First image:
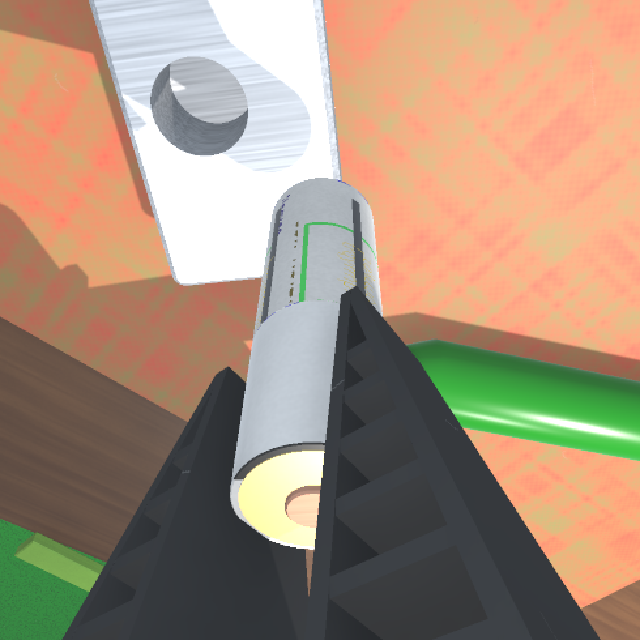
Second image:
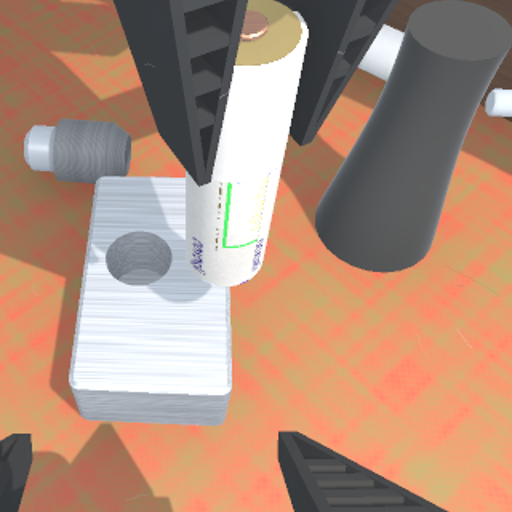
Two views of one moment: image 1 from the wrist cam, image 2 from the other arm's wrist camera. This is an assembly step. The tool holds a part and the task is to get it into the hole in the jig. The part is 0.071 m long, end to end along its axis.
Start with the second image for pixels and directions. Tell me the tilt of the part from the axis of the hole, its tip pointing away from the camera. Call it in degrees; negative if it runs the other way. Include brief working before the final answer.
Tip at (224, 254)
50 mm back along its center line: (237, 115)
If it were straight, that would be at (241, 110)
The difference has a component of 5.5 px toward the camera
At about 3.4 px/mm, that's 5.5 / 3.4 = 1.6 mm
Its back end leans asin(1.6 / 50) = 2° that way, so its tip points away from the camera
Final answer: 2

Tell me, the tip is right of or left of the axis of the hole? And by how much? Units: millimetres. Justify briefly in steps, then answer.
Tip at (224, 254), hole at (138, 257)
Gap along the axis ≈ 28.2 mm
Pushed straight in, it lands at (217, 306)
Its miss has a component of 79.4 px right
Scale that way ≈ 3.13 px/mm
Offset = 79.4 / 3.13 = 25.4 mm
Final answer: right, 25.4 mm

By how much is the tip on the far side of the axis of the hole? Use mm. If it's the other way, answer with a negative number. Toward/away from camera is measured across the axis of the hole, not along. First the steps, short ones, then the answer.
The second image: tip at (224, 254), hole at (138, 257)
The first image: tip at (322, 224), hole at (199, 108)
Let g be the gap along the axis, d the offset away from the second image's camera, and s the offset to the right in the second image
s ≈ 25.4 mm
In the second image it looks -0.9 mm out along the axis: 0.58 g + 0.81 d - 0.09 s = -0.9
In the first image it looks 8.1 mm out along the axis: 0.34 g - 0.73 d - 0.59 s = 8.1
Solving: g = 28.2 mm, d = -18.5 mm
Final answer: -18.5
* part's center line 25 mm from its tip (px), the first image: (320, 294)
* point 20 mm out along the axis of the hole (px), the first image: (184, 140)
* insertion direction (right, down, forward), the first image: [0.01, -0.62, 0.79]
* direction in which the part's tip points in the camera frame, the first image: [0.02, -0.64, 0.76]
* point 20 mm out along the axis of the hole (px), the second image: (135, 219)
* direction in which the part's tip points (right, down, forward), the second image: [0.06, 0.53, 0.85]
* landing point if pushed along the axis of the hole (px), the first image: (322, 170)
